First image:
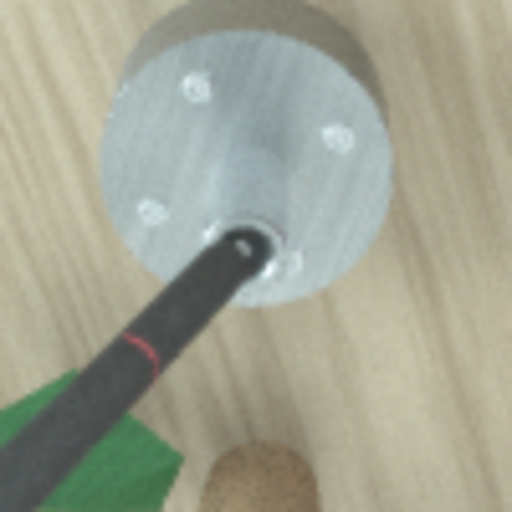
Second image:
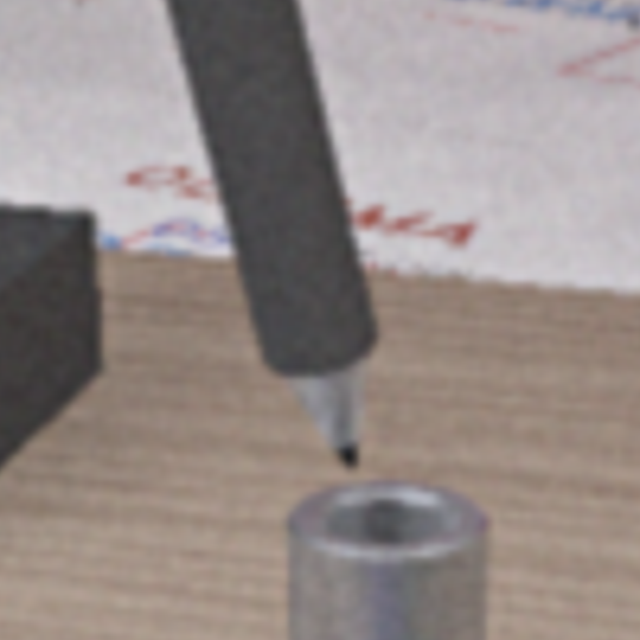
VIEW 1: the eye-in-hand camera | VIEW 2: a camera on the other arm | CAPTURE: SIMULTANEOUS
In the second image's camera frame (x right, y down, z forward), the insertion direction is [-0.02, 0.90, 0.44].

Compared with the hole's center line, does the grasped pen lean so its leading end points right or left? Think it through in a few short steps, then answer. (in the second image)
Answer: Leading end at (351, 466)
20 mm back along its center line: (284, 204)
If it were straight, that would be at (349, 172)
The difference has a component of 64.3 px left
At about 15.86 px/mm, that's 64.3 / 15.86 = 4.1 mm
Its tail end leans asin(4.1 / 20) = 12° that way, so its leading end points right
Answer: right
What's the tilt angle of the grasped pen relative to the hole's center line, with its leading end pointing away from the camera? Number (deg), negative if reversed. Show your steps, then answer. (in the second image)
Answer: If it were straight, the grasped pen would be seen about 69° from end-on
It's seen about 57° from end-on
Its tail end leans 69 - 57 = 12° closer to the camera, so its leading end points farther from the camera
Answer: 12
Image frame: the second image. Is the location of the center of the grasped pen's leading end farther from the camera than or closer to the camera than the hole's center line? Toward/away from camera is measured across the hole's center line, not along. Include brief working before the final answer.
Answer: The second image: leading end at (351, 466), hole at (387, 515)
The first image: leading end at (246, 243), hole at (244, 254)
Let g be the gap along the axis, d the offset away from the second image's camera, and s the offset to the right in the second image
s ≈ -2.4 mm
In the second image it looks 3.2 mm out along the axis: 0.93 g + 0.37 d = 3.2
In the first image it looks 0.1 mm across the axis (right is positive): 0.79 d + 0.61 s = 0.1
Solving: g = 2.7 mm, d = 2.0 mm
Answer: farther
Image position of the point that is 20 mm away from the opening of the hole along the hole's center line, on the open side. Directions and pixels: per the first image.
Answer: (239, 312)
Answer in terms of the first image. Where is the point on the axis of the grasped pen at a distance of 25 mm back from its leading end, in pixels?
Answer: (188, 304)
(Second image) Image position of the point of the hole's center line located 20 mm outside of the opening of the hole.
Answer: (387, 221)
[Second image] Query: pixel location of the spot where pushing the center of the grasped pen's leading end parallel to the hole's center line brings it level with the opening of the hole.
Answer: (351, 504)
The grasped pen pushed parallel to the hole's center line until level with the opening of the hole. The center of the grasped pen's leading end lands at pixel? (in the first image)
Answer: (247, 236)
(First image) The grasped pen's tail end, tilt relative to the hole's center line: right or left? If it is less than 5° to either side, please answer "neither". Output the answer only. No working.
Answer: left
